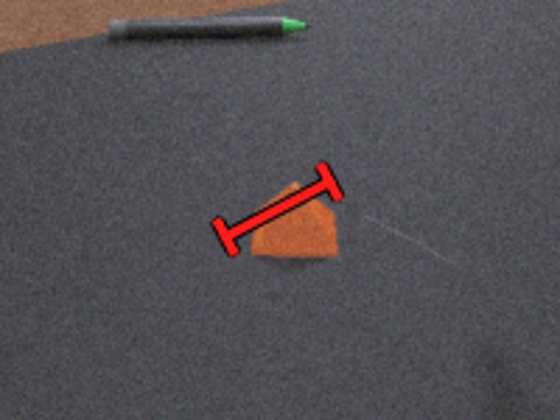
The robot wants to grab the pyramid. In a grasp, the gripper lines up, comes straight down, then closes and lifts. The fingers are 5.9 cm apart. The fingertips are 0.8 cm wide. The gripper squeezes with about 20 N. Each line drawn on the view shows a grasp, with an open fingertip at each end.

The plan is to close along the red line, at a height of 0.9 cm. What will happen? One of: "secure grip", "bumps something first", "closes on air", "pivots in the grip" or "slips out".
slips out
